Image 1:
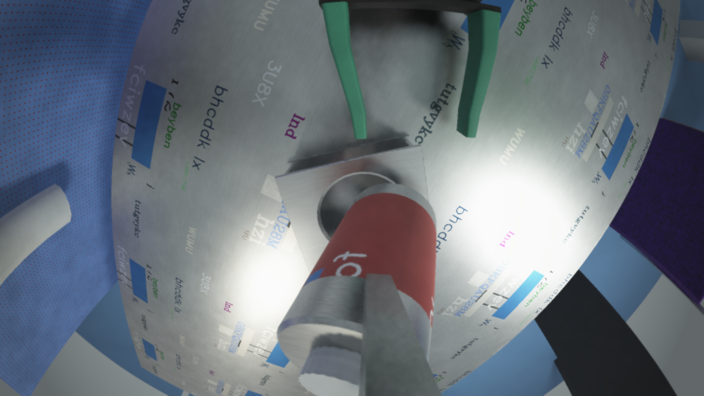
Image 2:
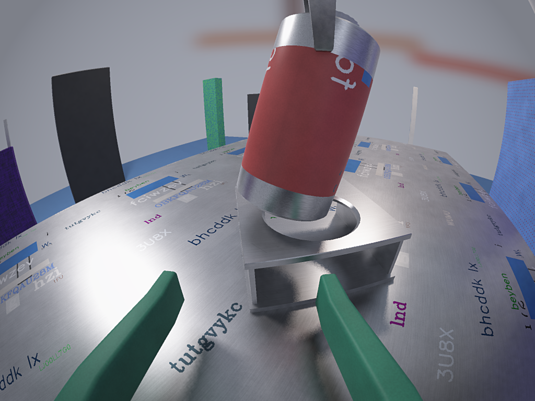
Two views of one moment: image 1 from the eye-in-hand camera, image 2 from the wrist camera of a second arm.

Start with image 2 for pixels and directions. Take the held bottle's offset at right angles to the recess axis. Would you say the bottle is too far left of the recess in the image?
Yes
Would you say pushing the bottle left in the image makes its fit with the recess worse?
Yes
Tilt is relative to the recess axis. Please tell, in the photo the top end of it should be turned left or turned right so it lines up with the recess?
left
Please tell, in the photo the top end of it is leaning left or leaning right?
right
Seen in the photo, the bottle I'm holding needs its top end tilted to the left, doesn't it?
Yes
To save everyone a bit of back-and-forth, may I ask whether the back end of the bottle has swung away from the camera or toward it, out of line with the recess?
Away
